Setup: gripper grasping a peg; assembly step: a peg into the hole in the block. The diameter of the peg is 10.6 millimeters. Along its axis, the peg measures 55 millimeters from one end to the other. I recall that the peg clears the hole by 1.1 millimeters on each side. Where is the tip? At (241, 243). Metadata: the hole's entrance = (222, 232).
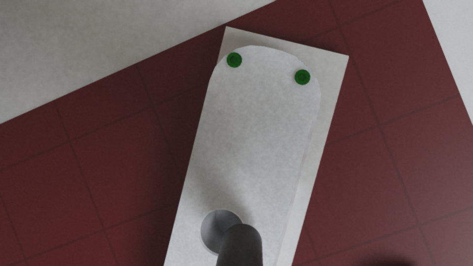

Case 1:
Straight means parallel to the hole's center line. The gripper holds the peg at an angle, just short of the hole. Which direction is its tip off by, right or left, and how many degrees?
Left, 9 degrees
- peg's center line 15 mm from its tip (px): (240, 261)
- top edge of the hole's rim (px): (222, 209)
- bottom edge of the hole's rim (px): (222, 255)
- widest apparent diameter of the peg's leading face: 41 px
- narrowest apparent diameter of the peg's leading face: 39 px
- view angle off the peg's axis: 16°
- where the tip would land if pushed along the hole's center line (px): (247, 235)
